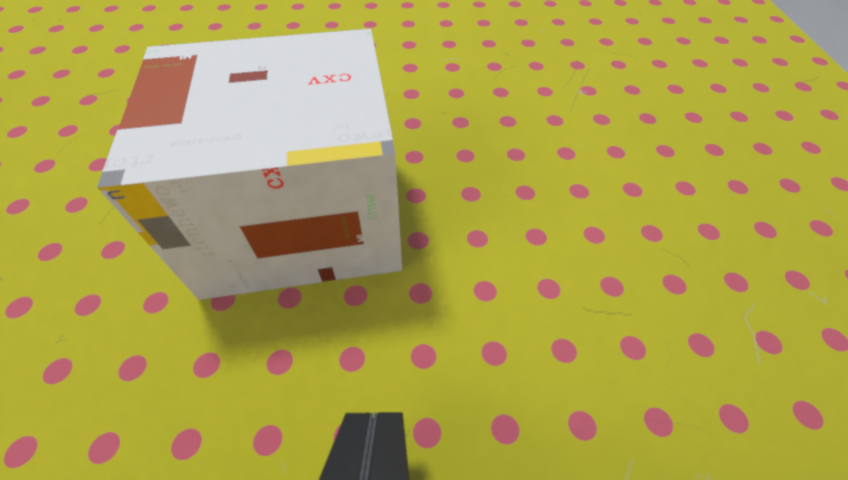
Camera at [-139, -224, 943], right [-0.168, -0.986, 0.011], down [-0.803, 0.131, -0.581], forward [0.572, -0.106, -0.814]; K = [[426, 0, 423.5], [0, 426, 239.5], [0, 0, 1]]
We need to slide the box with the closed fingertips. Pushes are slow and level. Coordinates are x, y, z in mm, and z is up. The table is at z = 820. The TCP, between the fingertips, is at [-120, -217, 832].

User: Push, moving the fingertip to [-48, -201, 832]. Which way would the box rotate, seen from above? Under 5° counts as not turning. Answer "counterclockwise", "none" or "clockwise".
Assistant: none

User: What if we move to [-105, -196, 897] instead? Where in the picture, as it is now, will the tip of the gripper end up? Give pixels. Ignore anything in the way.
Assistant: [157, 268]
